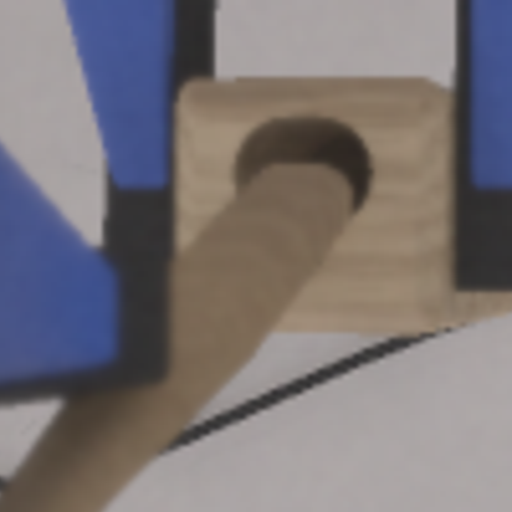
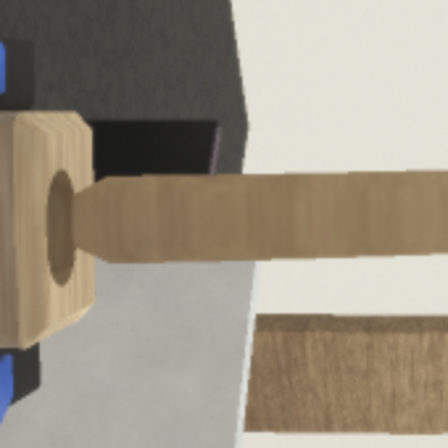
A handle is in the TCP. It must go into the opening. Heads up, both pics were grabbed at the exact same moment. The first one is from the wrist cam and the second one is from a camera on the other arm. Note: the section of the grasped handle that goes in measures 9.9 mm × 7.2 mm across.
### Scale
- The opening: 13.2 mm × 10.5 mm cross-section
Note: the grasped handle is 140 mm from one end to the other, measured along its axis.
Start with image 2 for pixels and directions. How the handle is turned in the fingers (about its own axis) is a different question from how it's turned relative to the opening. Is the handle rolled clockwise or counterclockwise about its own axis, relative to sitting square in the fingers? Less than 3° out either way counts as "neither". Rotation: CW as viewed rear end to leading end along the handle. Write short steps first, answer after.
Across its leading end, its midline runs from (73, 194) to (75, 246)
Square in the fingers, that would run from (73, 194) to (75, 246)
So it's rolled about 0°
Answer: neither

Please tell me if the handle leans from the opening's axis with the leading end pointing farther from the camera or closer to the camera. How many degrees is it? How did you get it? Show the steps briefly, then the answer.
If it were straight, the handle would be seen about 72° from end-on
It's seen about 85° from end-on
Its rear end leans 85 - 72 = 13° farther from the camera, so its leading end points closer to the camera
Answer: 13° closer

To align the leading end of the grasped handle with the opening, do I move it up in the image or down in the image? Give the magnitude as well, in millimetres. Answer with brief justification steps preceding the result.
Leading end at (74, 220), opening at (61, 228)
Gap along the axis ≈ 0.9 mm
Pushed straight in, it lands at (66, 220)
Its miss has a component of 7.5 px up in the image
Scale that way ≈ 8.89 px/mm
Offset = 7.5 / 8.89 = 0.8 mm
Answer: 0.8 mm down

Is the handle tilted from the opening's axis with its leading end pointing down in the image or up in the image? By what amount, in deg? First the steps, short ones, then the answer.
Leading end at (74, 220)
30 mm back along its center line: (335, 215)
If it were straight, that would be at (335, 224)
The difference has a component of 9.2 px up in the image
At about 8.89 px/mm, that's 9.2 / 8.89 = 1.0 mm
Its rear end leans asin(1.0 / 30) = 2° that way, so its leading end points down in the image
Answer: 2° down

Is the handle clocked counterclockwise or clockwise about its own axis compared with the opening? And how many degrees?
0°

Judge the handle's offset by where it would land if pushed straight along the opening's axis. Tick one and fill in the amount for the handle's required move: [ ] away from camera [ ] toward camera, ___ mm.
Toward camera, 1.9 mm

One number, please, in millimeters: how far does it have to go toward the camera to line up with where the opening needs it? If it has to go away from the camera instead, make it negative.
+1.9 mm
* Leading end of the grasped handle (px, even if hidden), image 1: (307, 194)
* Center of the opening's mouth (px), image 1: (302, 173)
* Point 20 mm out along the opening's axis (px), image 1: (258, 165)
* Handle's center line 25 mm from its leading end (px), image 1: (256, 253)
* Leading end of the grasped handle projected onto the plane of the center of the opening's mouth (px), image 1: (309, 194)
